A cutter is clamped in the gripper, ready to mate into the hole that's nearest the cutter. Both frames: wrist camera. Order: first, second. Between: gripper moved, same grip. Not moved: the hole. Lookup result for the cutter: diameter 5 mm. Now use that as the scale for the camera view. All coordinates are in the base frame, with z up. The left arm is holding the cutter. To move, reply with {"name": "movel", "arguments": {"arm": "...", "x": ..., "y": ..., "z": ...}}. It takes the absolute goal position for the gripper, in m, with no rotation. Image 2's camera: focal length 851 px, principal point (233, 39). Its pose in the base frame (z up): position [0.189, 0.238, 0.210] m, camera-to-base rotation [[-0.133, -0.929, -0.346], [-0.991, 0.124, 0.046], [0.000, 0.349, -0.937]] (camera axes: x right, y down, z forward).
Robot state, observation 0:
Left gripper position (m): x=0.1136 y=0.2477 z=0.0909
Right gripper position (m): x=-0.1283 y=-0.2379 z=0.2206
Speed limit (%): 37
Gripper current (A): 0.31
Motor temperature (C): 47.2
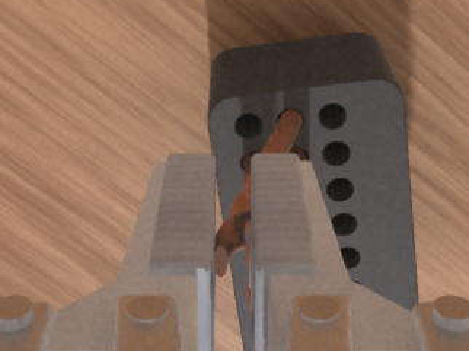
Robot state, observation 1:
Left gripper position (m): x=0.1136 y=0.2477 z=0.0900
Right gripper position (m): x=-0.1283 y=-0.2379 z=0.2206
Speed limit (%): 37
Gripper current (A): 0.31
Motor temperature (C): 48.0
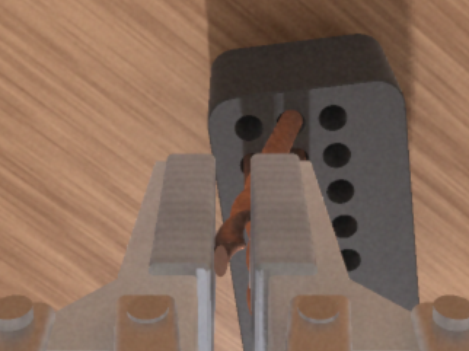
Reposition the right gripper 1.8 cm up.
{"name": "movel", "arguments": {"arm": "right", "x": -0.1283, "y": -0.2379, "z": 0.2386}}

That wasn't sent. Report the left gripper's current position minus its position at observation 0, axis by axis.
x=0.0000 y=0.0000 z=-0.0009
